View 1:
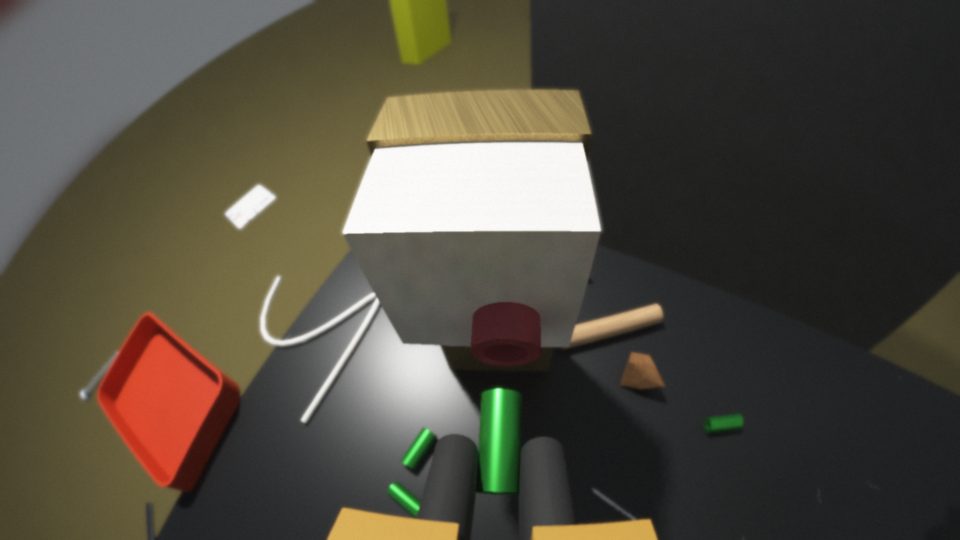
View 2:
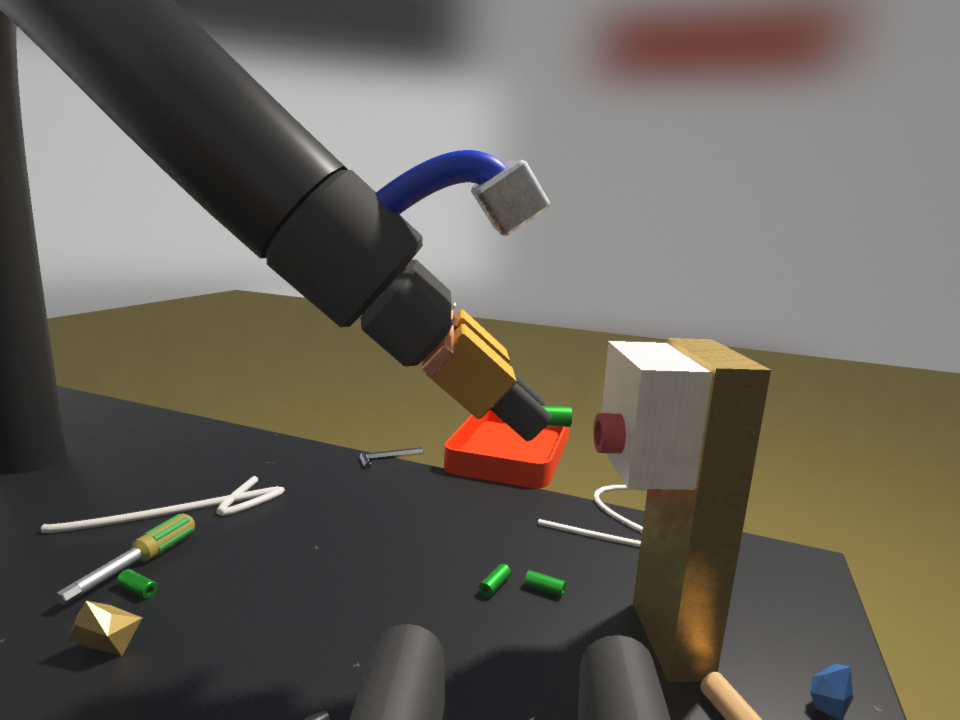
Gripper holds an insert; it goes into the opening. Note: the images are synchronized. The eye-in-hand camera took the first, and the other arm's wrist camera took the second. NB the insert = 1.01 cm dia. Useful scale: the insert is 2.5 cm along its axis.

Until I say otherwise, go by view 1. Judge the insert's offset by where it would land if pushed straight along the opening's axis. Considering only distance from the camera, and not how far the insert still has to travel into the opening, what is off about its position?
It is too close to the camera
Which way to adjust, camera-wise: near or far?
Far.
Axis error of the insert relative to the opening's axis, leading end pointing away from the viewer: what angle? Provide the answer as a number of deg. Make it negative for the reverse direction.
0
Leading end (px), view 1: (501, 395)
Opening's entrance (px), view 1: (505, 353)
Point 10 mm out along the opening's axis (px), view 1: (504, 386)
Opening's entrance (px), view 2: (598, 432)
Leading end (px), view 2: (570, 416)
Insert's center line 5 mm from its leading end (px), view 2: (560, 416)
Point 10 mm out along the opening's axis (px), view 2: (578, 432)
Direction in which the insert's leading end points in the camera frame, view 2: [1.00, 0.03, 0.06]
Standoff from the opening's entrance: 15.1 mm
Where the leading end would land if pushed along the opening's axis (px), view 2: (599, 417)
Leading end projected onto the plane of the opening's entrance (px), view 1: (503, 341)
